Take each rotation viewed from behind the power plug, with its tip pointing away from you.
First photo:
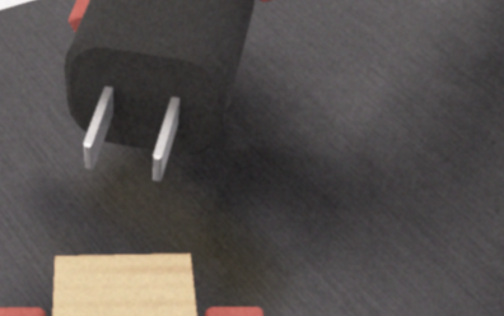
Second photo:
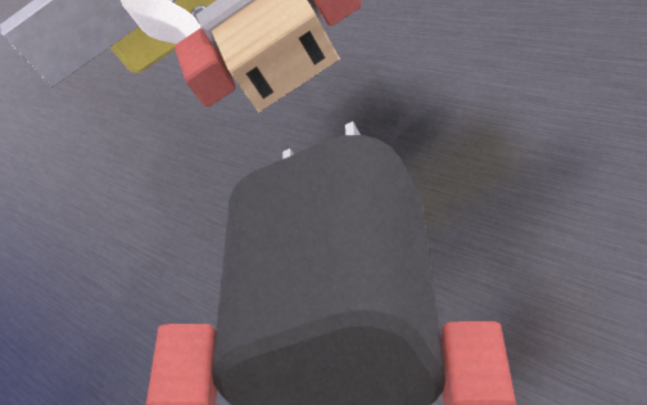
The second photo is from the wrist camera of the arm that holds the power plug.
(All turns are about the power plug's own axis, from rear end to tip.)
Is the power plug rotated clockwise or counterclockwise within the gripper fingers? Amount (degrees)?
counterclockwise, 26 degrees
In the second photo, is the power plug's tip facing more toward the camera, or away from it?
away
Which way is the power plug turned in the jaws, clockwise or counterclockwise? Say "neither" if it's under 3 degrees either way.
counterclockwise
